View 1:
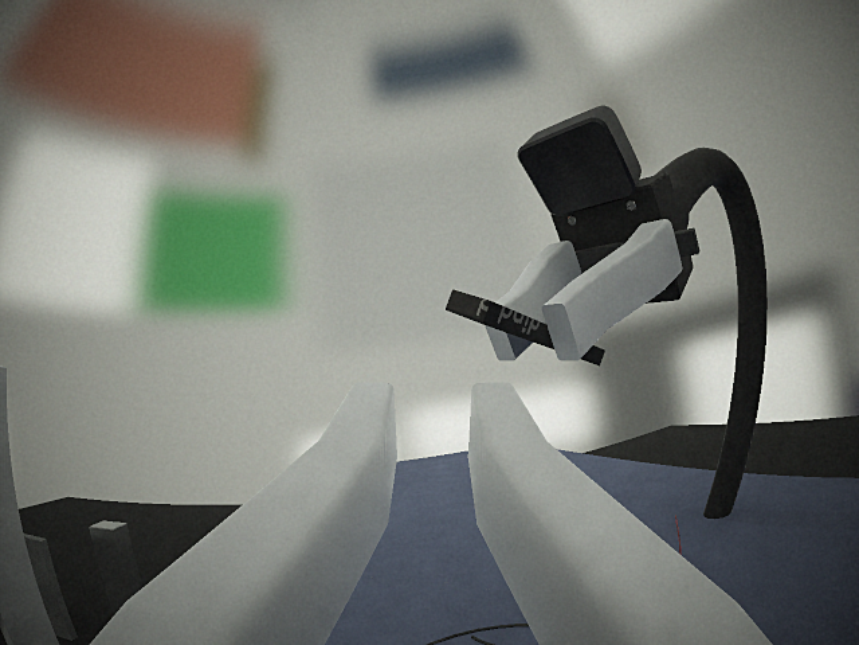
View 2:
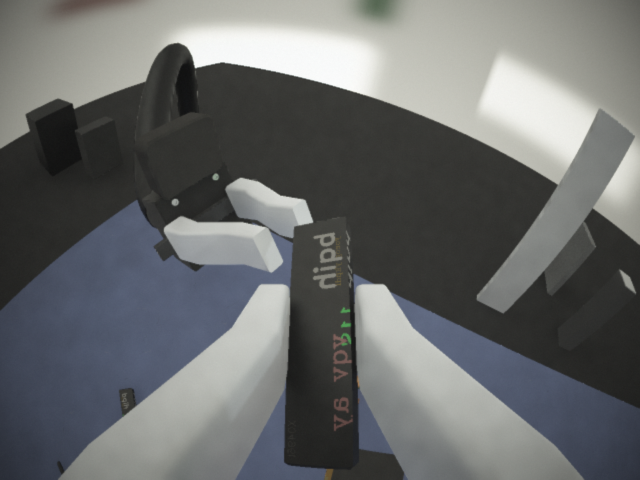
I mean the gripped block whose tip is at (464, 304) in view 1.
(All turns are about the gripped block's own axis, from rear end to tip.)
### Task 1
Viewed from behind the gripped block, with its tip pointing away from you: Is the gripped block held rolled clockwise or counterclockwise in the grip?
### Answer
Counterclockwise
